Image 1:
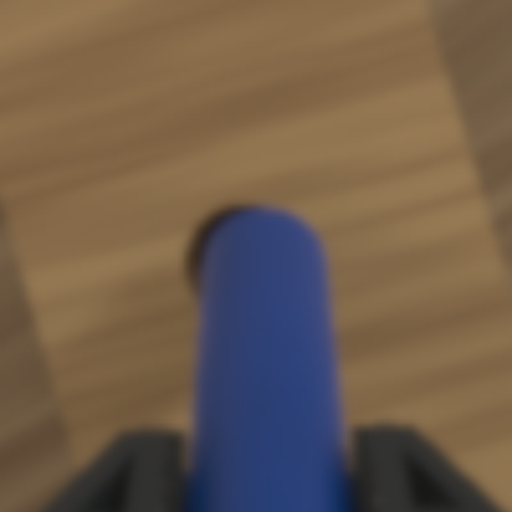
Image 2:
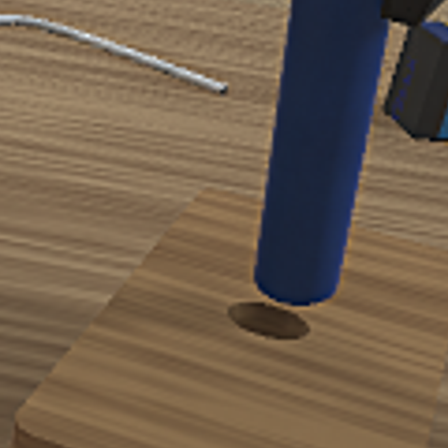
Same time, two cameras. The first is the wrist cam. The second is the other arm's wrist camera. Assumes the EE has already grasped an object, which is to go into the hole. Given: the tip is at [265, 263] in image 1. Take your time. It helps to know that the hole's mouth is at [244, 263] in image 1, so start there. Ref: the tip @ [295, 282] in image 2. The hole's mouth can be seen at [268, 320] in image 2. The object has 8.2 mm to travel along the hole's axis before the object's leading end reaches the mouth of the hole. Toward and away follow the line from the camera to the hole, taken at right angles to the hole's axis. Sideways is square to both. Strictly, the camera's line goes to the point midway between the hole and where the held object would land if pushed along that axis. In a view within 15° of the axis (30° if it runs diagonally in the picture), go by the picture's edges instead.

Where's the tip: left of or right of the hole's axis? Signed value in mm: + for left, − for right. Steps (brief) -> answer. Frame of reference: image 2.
Tip at [295, 282], hole at [268, 320]
Gap along the axis ≈ 8.2 mm
Pushed straight in, it lands at [282, 325]
Its miss has a component of 15.0 px right
Scale that way ≈ 6.1 px/mm
Offset = 15.0 / 6.1 = 2.5 mm
So: -2.5

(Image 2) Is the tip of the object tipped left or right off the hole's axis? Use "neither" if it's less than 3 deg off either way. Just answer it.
right

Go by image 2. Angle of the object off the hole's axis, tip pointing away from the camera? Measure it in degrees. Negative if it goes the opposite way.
19
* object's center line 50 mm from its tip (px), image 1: [268, 471]
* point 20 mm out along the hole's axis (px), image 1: [239, 267]
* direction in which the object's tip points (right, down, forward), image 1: [-0.03, -0.30, 0.95]
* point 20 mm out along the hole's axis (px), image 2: [300, 211]
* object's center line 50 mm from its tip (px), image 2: [340, 11]
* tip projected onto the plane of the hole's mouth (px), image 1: [266, 261]

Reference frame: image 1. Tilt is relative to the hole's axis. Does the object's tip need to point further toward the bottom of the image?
Yes

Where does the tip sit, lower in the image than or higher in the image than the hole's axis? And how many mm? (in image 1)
higher, 0.2 mm

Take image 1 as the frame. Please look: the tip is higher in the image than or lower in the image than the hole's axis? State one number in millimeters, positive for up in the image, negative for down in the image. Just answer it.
0.2
